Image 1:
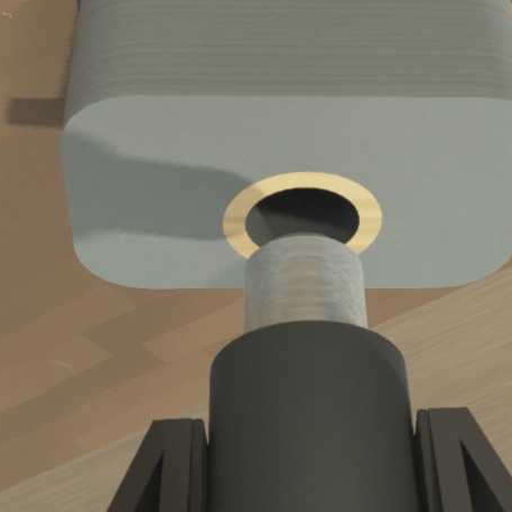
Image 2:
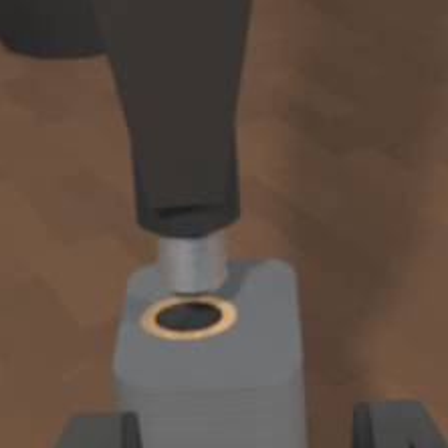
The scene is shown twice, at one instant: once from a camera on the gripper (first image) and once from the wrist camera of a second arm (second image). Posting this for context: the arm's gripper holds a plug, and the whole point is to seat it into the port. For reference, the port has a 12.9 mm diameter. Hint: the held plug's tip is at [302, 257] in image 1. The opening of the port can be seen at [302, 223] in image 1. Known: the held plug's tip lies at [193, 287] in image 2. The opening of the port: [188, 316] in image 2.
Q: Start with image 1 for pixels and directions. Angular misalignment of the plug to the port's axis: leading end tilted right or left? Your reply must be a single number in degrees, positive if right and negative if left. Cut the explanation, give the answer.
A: 0.6
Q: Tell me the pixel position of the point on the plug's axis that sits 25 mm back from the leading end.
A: [313, 482]
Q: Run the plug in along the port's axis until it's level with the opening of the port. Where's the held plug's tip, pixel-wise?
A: [299, 216]
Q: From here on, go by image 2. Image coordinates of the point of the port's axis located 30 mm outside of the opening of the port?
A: [177, 162]
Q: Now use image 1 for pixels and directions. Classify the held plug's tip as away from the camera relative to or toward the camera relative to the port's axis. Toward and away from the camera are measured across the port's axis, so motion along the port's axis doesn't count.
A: Toward
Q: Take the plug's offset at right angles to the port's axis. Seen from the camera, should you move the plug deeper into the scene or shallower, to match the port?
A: Deeper
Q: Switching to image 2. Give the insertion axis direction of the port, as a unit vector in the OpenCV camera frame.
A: [0.07, 0.98, 0.20]
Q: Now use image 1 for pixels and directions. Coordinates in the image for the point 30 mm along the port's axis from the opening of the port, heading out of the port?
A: [319, 483]
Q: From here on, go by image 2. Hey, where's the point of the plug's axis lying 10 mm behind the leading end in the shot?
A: [190, 236]
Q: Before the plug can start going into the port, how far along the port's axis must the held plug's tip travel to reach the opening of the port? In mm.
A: 6 mm
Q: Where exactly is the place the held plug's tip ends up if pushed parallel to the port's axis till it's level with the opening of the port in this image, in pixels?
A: [195, 315]
